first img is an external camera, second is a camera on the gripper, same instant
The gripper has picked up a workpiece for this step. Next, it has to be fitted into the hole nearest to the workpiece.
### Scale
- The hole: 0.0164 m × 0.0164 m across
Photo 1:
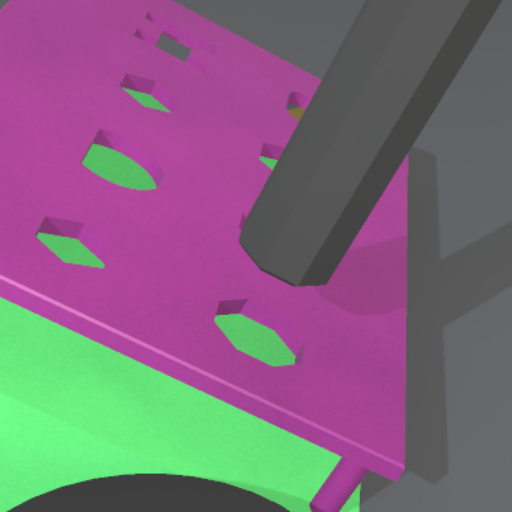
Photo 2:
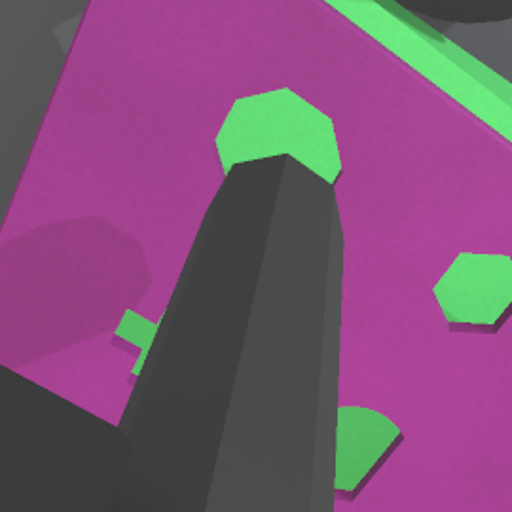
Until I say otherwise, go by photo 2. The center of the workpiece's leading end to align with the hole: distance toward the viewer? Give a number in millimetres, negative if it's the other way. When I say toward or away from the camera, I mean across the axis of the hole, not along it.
3.4

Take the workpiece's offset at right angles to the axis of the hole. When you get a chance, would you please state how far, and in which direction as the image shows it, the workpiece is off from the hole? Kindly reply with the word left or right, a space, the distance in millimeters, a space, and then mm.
right 1.9 mm

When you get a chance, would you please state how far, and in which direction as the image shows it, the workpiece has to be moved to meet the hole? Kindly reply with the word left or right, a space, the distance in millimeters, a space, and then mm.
left 1.9 mm
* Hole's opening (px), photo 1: x=260, y=331
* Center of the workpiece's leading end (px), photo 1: x=282, y=257
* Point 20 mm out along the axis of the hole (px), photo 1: x=315, y=239
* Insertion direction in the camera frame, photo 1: [-0.45, 0.71, 0.54]
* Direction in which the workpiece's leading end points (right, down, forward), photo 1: [-0.44, 0.70, 0.56]
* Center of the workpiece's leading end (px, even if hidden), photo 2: x=276, y=222
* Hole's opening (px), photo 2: x=277, y=159
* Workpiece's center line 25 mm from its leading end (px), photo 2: x=258, y=305
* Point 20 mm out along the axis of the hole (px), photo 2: x=263, y=210
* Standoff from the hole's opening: 12.9 mm
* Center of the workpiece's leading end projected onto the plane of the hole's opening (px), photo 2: x=284, y=189
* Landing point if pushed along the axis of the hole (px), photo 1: x=247, y=316

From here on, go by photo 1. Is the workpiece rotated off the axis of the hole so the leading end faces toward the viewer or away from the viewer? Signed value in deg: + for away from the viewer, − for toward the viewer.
0.9
